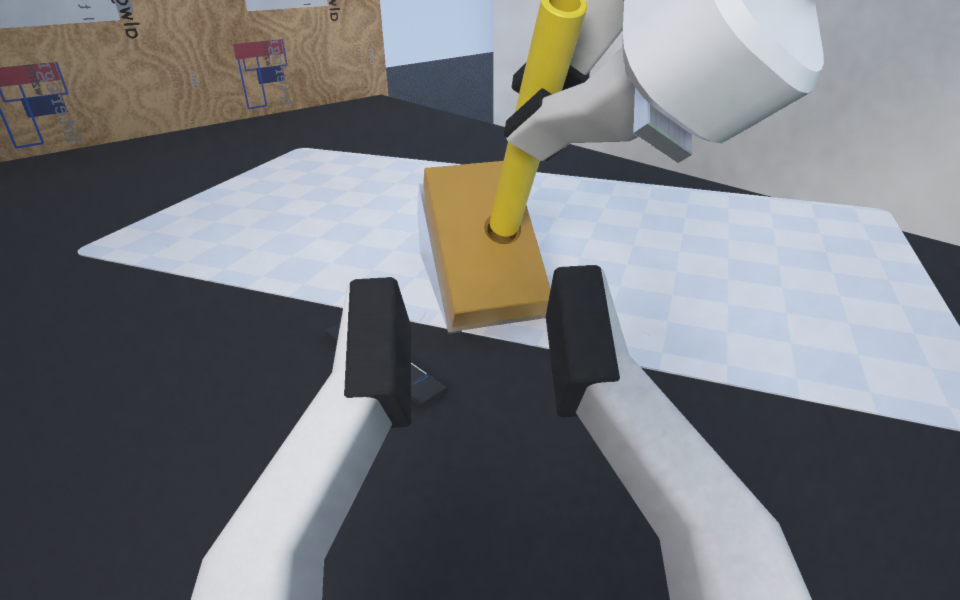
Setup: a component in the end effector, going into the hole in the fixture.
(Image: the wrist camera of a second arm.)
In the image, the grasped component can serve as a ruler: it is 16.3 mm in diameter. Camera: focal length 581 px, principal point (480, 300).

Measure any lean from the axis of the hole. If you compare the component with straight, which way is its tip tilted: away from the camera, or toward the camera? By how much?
Toward the camera, 2 degrees
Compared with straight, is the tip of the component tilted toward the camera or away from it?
The tip is tilted 2° toward the camera.
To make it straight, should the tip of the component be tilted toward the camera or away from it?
The tip should be tilted 2° away from the camera.
